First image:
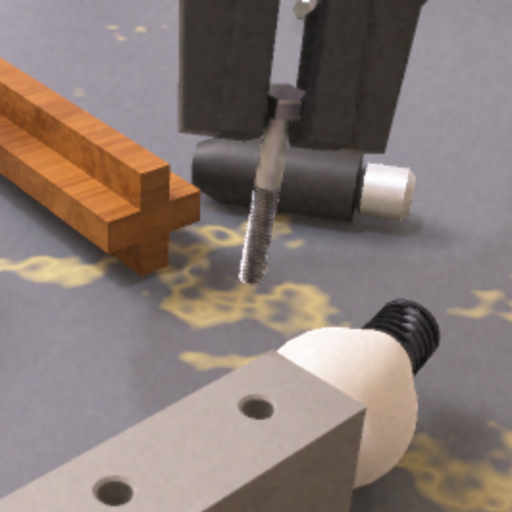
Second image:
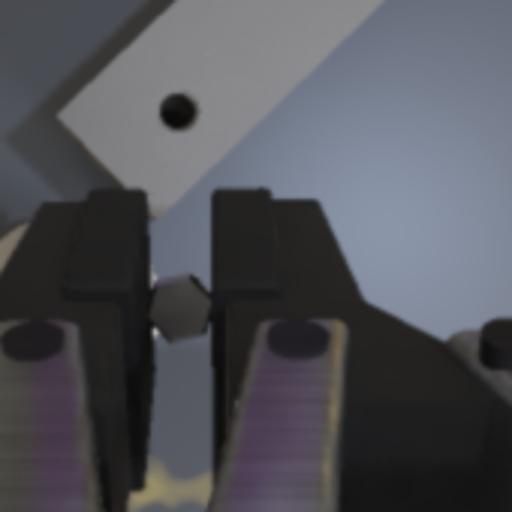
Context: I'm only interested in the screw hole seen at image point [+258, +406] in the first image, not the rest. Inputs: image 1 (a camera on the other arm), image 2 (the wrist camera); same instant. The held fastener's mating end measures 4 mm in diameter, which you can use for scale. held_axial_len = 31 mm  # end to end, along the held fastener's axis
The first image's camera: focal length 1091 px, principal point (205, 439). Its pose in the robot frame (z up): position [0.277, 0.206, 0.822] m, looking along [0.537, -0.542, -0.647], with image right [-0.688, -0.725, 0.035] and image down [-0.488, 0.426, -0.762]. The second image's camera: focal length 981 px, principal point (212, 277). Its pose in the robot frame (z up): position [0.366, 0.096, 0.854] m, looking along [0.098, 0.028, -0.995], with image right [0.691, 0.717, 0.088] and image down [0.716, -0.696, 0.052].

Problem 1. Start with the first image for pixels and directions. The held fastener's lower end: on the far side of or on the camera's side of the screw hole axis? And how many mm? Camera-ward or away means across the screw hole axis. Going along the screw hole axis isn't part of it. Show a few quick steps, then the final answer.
Leading end at (251, 279), screw hole at (258, 406)
Gap along the axis ≈ 7.1 mm
Pushed straight in, it lands at (248, 316)
Its miss has a component of 88.4 px away from the camera
Scale that way ≈ 3.8 px/mm
Offset = 88.4 / 3.8 = 23.3 mm
Final answer: Far side, 23.3 mm
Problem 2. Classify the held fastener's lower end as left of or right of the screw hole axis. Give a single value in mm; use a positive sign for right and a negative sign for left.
-2.6
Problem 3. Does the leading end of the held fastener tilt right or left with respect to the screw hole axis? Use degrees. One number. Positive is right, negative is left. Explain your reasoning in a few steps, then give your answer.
Leading end at (251, 279)
30 mm back along its center line: (282, 98)
If it were straight, that would be at (264, 97)
The difference has a component of 18.6 px right
At about 7.09 px/mm, that's 18.6 / 7.09 = 2.6 mm
Its rear end leans asin(2.6 / 30) = 5° that way, so its leading end points left
Final answer: -5
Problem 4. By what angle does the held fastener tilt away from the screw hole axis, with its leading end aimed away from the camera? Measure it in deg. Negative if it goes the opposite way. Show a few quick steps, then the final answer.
If it were straight, the held fastener would be seen about 58° from end-on
It's seen about 59° from end-on
Its rear end leans 59 - 58 = 1° away from the camera, so its leading end points towards the camera
Final answer: -1
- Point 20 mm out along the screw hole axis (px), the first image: (268, 290)
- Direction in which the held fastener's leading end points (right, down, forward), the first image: [-0.12, 0.76, 0.64]
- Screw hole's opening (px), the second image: (177, 110)
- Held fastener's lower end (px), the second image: (188, 288)
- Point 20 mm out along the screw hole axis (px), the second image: (186, 90)
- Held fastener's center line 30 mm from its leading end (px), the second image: (180, 308)
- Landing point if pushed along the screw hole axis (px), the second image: (184, 285)
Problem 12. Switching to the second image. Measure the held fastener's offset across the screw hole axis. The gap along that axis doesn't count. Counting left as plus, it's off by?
-0.9 mm
